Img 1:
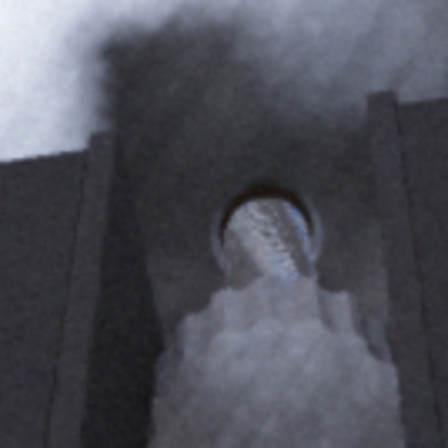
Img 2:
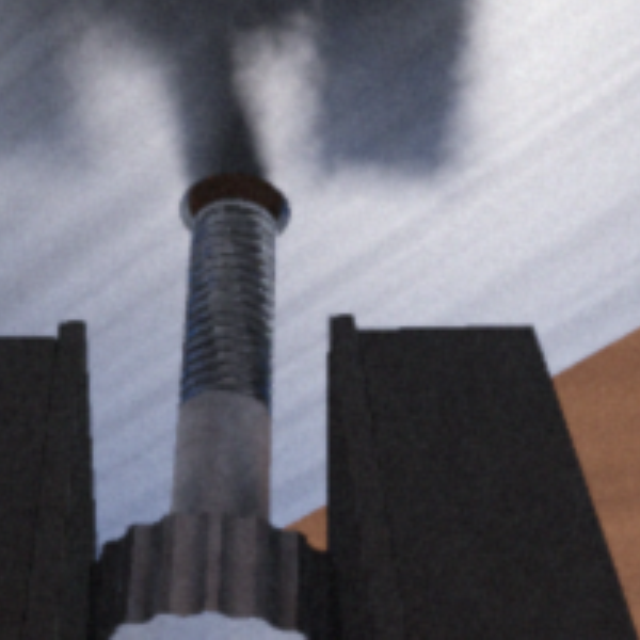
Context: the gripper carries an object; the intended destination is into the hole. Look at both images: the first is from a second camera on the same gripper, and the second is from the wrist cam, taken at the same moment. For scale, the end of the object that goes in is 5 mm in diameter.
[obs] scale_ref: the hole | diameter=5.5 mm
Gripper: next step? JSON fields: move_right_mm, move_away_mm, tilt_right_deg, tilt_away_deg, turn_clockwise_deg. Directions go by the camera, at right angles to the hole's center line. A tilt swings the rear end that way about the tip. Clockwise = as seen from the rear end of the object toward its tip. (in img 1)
{"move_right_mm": 0.0, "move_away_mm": 0.1, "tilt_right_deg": 0, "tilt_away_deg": 0, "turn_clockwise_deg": 0}

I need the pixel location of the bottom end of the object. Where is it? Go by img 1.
(267, 239)

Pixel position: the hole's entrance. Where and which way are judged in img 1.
(266, 234)

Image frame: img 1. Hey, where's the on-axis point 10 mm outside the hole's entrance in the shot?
(272, 300)

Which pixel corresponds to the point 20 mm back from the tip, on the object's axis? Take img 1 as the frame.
(279, 389)

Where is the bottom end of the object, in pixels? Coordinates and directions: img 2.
(234, 226)

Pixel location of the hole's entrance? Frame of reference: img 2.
(234, 211)

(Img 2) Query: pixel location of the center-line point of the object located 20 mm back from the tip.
(218, 546)

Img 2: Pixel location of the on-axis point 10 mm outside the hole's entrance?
(227, 355)

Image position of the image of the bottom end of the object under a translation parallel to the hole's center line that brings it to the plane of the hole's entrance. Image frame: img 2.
(234, 213)

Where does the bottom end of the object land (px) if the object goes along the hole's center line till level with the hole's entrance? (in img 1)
(266, 233)

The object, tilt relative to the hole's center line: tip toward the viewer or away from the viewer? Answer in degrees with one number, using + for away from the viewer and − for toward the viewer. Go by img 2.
0
